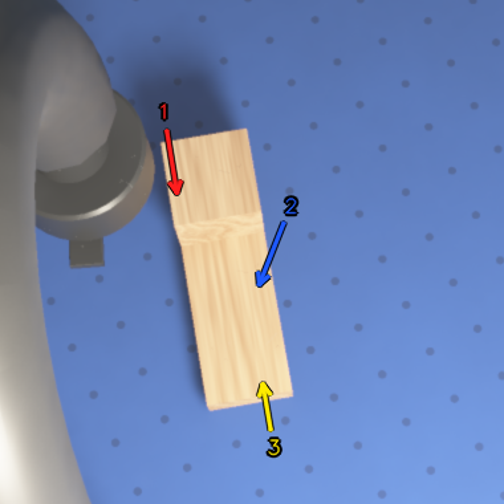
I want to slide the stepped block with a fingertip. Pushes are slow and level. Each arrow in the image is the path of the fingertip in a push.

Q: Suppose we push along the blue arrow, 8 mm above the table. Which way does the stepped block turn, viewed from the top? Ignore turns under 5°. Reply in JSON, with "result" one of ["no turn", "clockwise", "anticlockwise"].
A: {"result": "clockwise"}

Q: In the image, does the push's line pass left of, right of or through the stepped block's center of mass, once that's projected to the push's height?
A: Right of it

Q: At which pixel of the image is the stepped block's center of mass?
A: (222, 240)

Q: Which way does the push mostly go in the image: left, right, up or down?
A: down

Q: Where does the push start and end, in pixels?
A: From (283, 222) to (259, 284)
